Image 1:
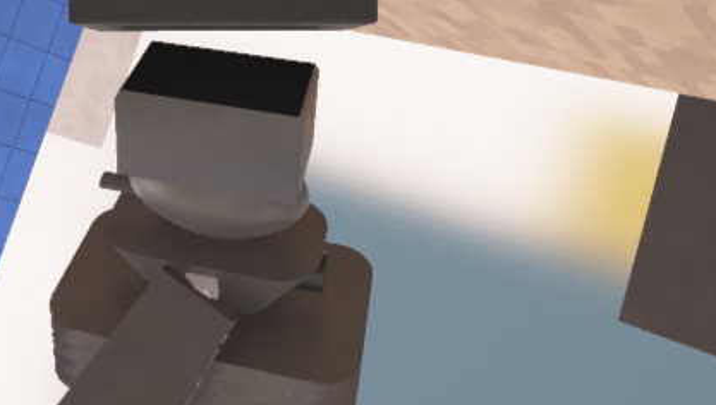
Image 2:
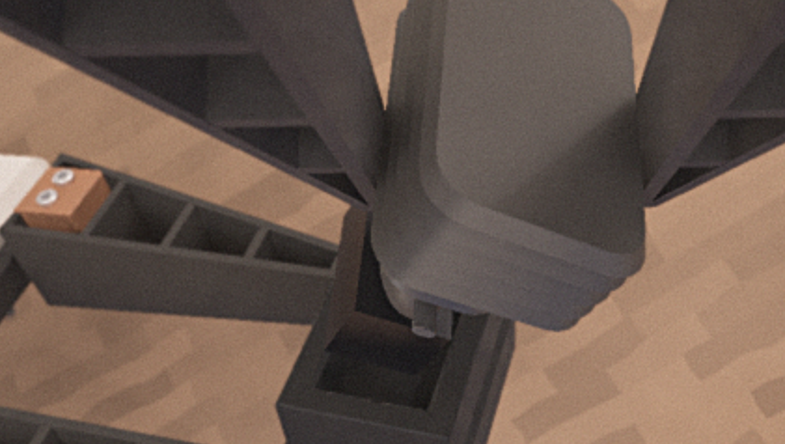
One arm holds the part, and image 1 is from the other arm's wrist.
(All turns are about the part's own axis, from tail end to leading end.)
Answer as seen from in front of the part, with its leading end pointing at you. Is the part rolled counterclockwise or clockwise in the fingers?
counterclockwise
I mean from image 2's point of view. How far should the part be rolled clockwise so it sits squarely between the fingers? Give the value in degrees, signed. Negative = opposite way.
-2
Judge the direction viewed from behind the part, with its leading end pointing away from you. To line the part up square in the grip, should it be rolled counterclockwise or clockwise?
counterclockwise
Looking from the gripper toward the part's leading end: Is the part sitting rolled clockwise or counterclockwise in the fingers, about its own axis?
clockwise
